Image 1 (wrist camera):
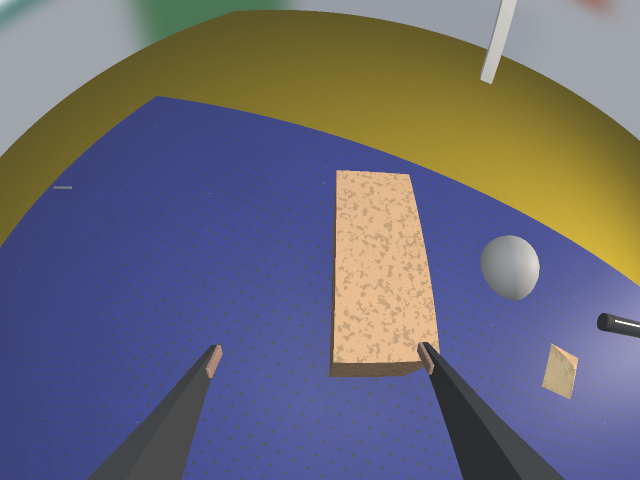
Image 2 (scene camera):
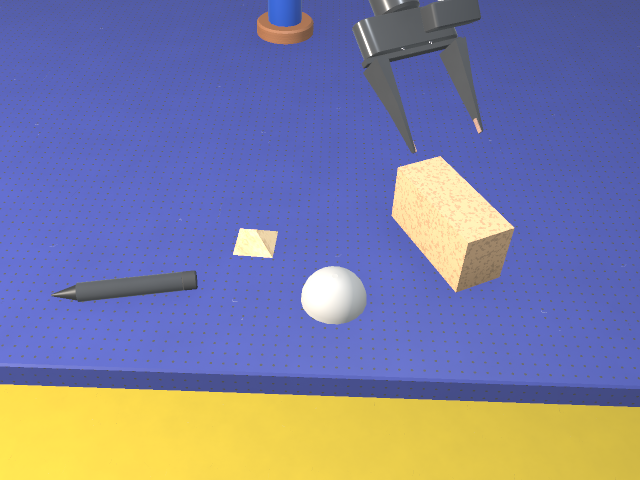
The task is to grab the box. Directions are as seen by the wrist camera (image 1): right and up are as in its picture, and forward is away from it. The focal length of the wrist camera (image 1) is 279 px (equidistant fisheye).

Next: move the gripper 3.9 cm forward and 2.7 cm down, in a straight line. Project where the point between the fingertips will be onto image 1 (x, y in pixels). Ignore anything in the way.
[319, 368]

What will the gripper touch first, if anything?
The box

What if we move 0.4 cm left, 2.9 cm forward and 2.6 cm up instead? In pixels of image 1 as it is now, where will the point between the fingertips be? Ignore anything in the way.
[311, 278]

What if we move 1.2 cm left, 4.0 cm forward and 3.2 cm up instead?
[295, 264]
